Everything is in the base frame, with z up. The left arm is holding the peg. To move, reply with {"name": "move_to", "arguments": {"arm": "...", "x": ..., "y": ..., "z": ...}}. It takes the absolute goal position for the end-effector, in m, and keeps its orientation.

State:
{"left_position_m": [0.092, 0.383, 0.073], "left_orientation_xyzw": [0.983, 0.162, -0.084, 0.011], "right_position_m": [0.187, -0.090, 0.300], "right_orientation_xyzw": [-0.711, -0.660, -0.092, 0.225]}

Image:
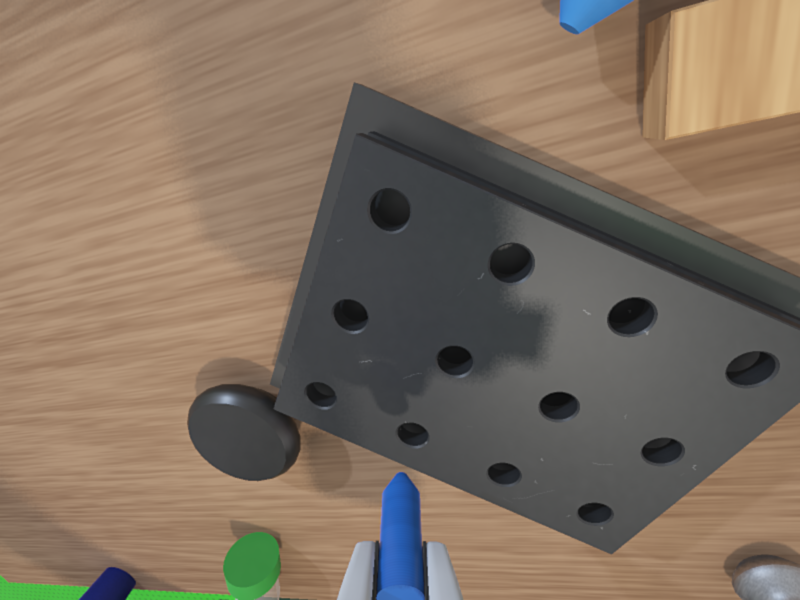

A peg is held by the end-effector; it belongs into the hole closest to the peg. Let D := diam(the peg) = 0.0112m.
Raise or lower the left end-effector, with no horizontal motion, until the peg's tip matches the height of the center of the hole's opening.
{"name": "move_to", "arguments": {"arm": "left", "x": 0.092, "y": 0.383, "z": 0.052}}

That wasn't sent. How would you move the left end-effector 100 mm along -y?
{"name": "move_to", "arguments": {"arm": "left", "x": 0.092, "y": 0.283, "z": 0.073}}
